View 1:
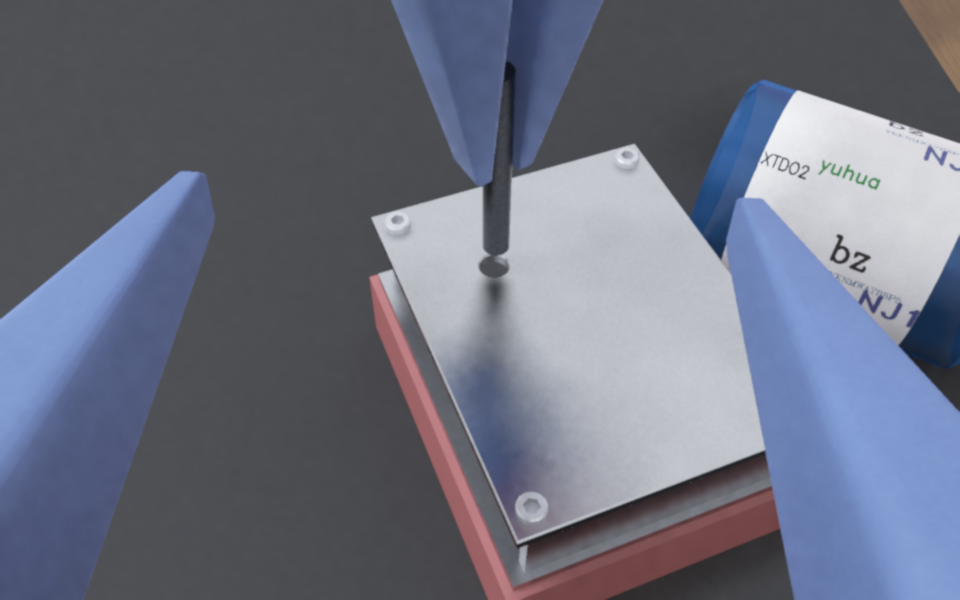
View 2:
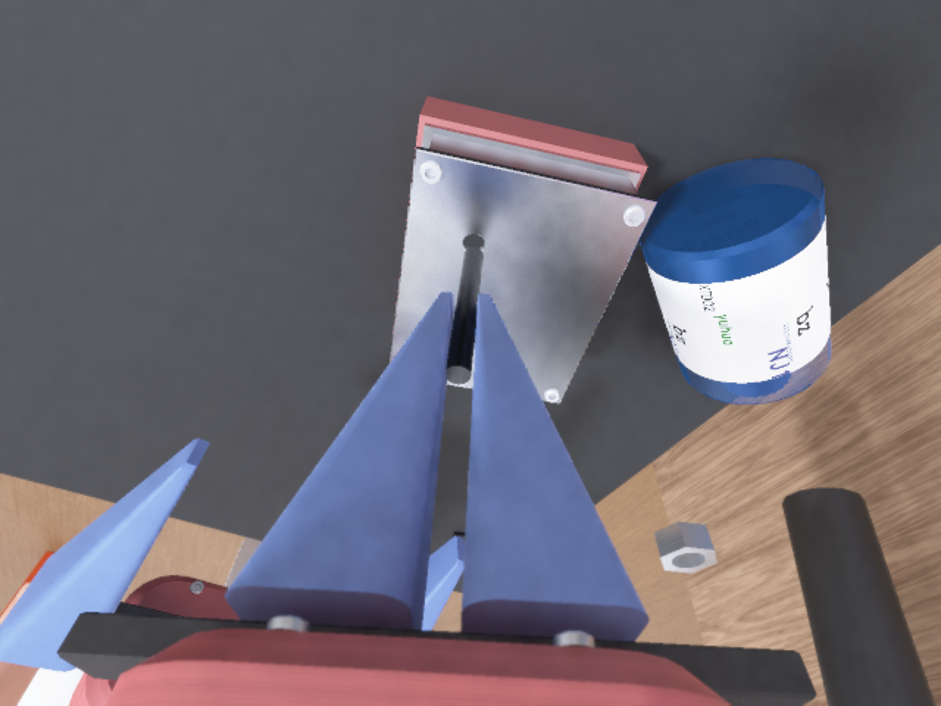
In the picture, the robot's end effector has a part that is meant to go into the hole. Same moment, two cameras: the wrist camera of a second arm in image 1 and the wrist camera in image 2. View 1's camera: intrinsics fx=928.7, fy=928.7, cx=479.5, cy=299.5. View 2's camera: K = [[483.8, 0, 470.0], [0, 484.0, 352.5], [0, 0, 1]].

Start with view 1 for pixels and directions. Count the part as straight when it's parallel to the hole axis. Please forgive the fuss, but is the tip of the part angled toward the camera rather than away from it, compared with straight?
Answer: No
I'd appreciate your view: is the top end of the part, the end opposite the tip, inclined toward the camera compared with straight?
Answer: Yes
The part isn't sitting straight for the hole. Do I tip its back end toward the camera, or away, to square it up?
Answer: Away
